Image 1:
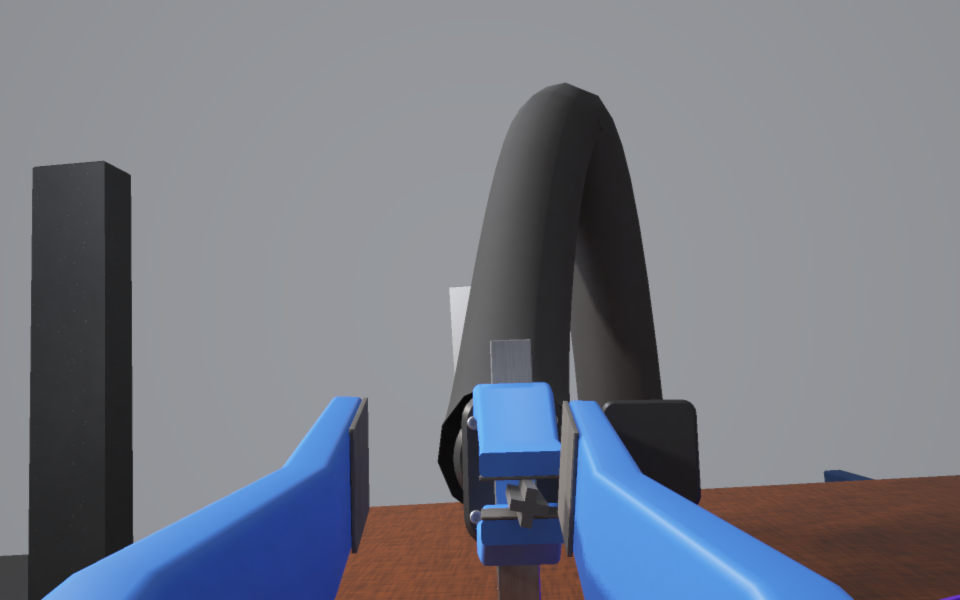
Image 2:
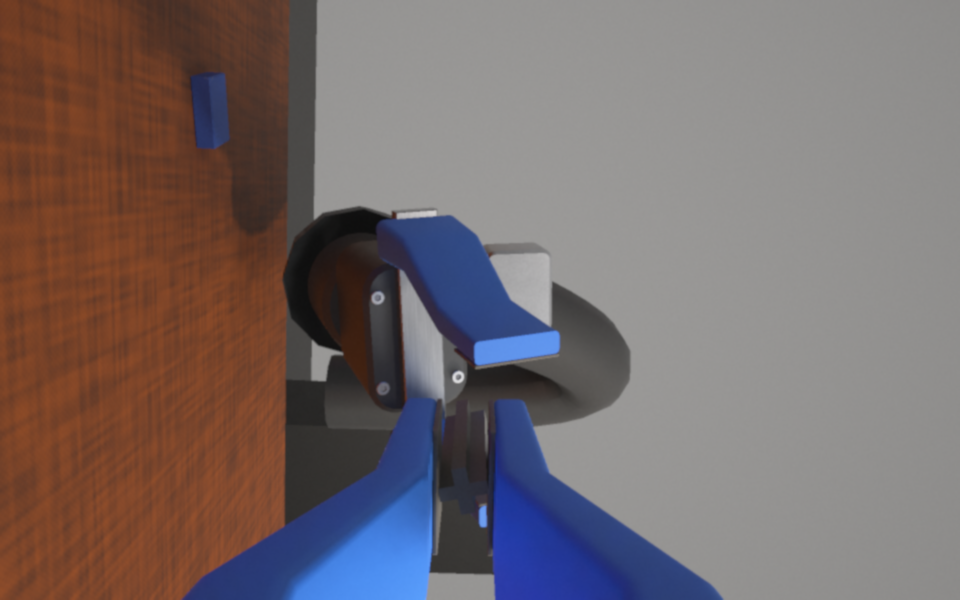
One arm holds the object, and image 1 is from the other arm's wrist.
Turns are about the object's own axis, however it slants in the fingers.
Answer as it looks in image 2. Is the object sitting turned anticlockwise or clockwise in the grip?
Anticlockwise
